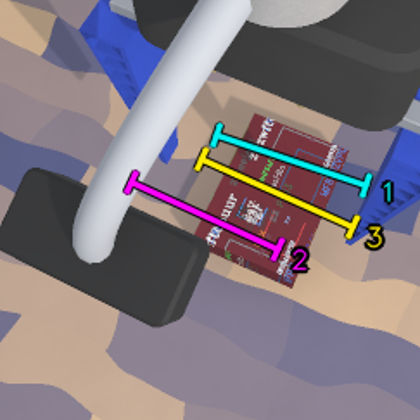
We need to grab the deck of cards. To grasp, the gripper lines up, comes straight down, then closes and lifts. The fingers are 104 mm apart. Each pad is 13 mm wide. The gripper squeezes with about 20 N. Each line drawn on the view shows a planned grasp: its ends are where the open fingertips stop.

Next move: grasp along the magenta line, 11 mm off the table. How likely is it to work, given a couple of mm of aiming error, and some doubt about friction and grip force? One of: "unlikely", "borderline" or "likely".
unlikely
